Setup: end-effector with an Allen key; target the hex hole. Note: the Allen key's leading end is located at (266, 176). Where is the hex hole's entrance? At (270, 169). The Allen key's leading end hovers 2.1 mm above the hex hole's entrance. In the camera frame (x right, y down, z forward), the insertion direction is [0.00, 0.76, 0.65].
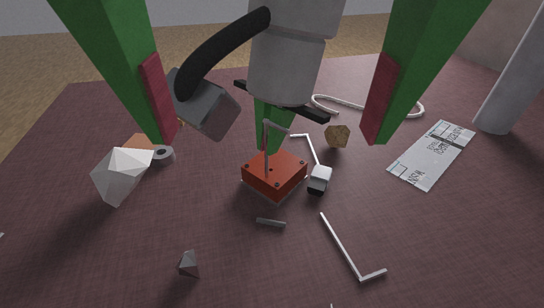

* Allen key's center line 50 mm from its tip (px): (266, 144)
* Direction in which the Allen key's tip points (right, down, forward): [0.00, 0.73, 0.68]
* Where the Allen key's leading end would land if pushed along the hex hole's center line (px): (266, 178)
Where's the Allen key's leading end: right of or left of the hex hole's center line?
Left
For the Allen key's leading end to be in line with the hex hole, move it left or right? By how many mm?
Right, 4.8 mm
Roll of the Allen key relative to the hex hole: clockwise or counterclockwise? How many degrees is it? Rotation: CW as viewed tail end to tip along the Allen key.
Unclear from this view: probably between 39° clockwise and 44° counterclockwise. I'd look again from closer, or from another side.
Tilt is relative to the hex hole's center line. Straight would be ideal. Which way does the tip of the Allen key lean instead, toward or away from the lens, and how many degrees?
Away from the lens, 2°
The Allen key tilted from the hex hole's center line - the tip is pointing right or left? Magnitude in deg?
0°
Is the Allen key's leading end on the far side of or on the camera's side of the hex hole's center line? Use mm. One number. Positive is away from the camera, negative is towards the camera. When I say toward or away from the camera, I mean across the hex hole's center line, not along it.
-14.3
